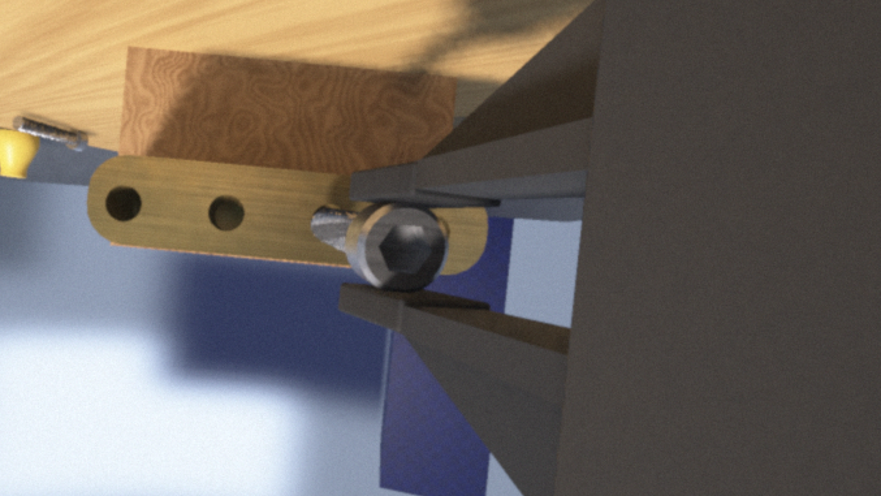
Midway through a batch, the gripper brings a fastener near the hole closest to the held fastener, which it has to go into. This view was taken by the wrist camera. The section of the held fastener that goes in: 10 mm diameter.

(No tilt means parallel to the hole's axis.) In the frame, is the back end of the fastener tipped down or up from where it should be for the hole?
down
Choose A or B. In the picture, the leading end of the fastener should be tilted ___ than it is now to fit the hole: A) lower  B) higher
A
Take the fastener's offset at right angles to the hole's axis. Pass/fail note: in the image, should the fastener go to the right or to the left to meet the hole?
To the right
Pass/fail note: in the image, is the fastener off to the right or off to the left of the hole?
Off to the left
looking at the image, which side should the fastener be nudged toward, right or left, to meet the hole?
right
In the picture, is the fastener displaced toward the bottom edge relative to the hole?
Yes
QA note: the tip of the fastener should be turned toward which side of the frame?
Right
